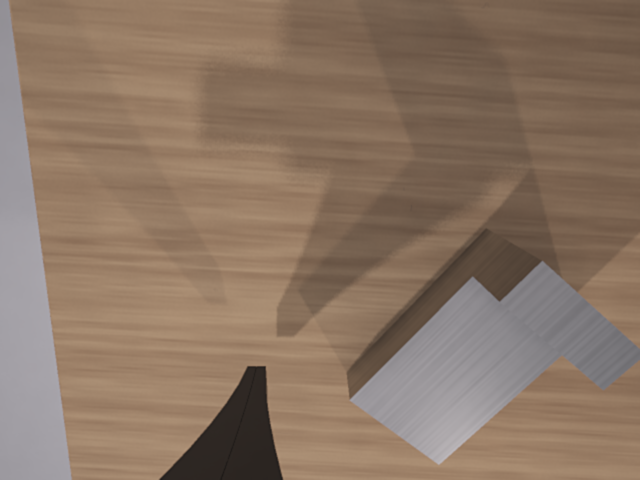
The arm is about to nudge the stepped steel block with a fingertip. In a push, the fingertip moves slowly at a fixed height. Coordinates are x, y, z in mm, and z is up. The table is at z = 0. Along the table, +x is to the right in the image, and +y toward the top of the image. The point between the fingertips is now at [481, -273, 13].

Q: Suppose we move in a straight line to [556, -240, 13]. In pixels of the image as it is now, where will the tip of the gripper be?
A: [481, 290]

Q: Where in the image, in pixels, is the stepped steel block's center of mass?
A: [477, 343]

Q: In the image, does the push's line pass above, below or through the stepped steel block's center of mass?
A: Above it

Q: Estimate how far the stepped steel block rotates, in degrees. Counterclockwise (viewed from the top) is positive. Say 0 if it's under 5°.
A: -11
